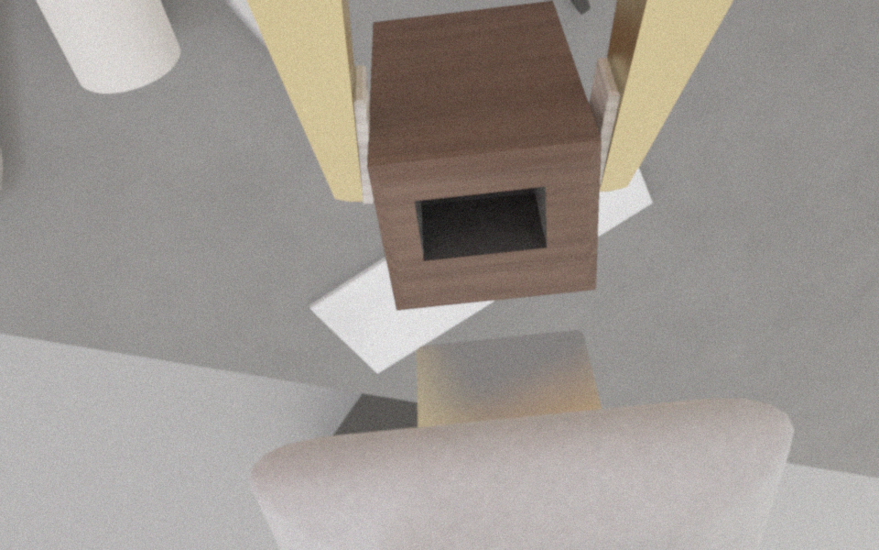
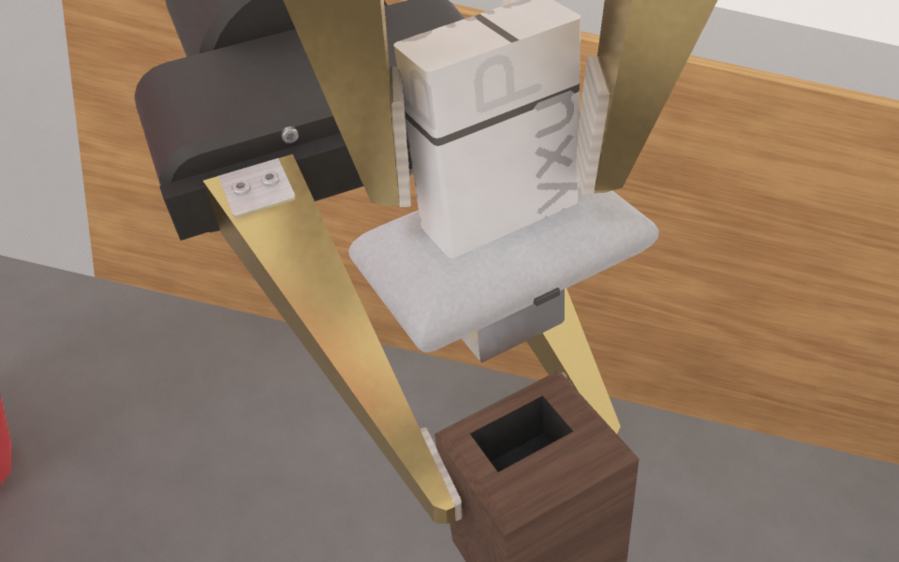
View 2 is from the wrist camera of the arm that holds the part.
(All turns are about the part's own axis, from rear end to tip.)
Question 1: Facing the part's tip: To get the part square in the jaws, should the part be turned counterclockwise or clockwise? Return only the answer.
counterclockwise

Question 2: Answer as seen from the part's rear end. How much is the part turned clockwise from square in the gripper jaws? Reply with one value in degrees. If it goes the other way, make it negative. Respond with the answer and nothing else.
-25

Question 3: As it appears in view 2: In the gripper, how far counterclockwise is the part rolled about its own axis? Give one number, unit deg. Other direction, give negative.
25

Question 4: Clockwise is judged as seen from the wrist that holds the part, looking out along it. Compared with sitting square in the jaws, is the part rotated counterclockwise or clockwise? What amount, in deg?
counterclockwise, 25 degrees
